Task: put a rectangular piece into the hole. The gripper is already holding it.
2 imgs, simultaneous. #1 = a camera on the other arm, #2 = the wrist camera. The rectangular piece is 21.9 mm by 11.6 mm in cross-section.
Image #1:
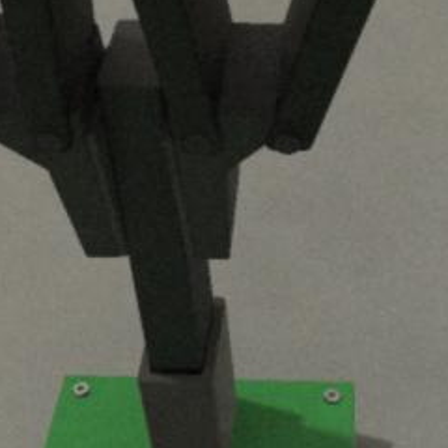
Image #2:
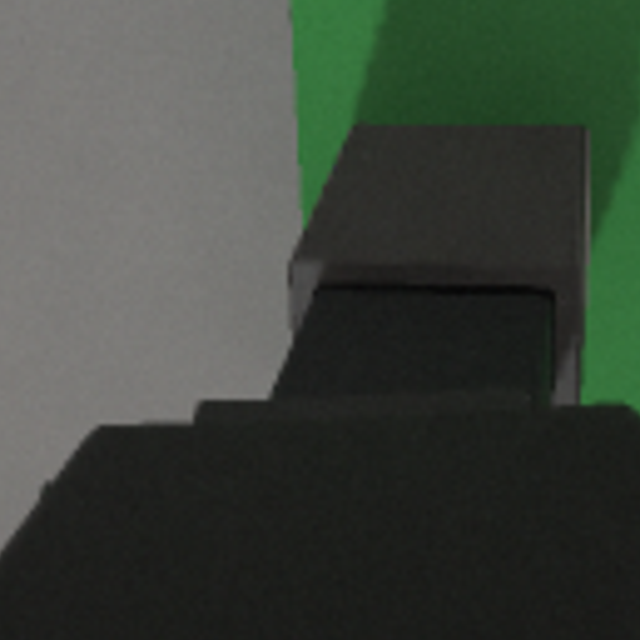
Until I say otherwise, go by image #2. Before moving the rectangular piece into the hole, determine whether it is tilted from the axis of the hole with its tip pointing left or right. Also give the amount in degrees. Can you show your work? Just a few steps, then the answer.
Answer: Tip at (432, 350)
10 mm back along its center line: (418, 405)
If it were straight, that would be at (419, 405)
The difference has a component of 0.7 px left
At about 11.78 px/mm, that's 0.7 / 11.78 = 0.1 mm
Its back end leans asin(0.1 / 10) = 1° that way, so its tip points right
Answer: 1° right
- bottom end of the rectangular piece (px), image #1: (182, 331)
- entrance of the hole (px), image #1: (182, 337)
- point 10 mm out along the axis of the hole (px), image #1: (177, 304)
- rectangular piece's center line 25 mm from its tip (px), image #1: (168, 246)
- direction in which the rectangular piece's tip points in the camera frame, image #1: [0.03, 0.71, 0.70]
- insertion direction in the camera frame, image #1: [0.03, 0.70, 0.71]
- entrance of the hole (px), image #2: (434, 342)
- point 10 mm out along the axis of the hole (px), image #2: (421, 396)
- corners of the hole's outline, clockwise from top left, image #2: (312, 280), (556, 286), (555, 401), (318, 393)
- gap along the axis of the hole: 1.8 mm
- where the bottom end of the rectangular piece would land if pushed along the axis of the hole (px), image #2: (434, 341)
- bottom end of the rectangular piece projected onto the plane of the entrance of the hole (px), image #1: (182, 337)
